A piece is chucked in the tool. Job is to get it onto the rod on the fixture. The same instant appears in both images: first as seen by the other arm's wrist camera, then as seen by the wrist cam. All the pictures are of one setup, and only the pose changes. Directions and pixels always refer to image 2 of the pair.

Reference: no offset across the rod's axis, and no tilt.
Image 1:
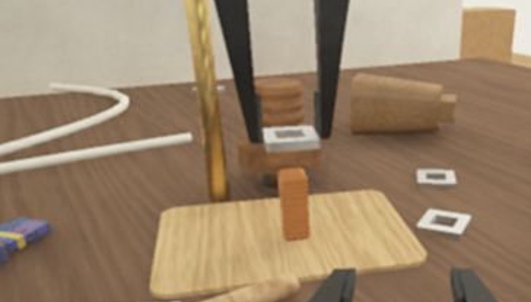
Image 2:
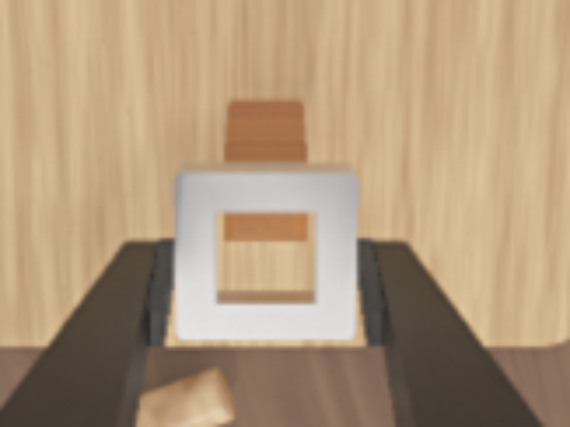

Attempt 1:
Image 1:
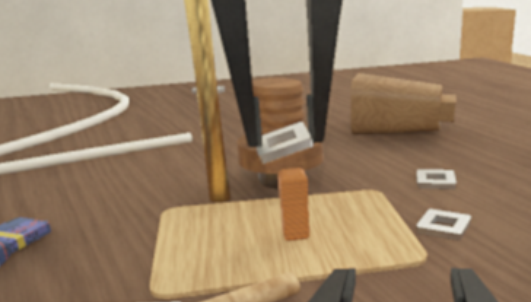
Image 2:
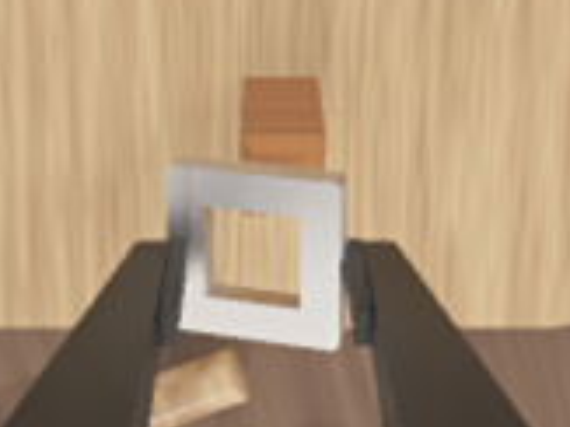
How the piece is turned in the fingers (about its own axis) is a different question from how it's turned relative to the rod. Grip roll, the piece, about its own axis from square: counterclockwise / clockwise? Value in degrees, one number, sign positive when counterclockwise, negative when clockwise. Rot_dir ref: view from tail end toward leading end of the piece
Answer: 0.3
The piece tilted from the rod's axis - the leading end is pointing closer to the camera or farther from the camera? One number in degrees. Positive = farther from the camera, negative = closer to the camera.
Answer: -1.7
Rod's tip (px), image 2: [283, 180]
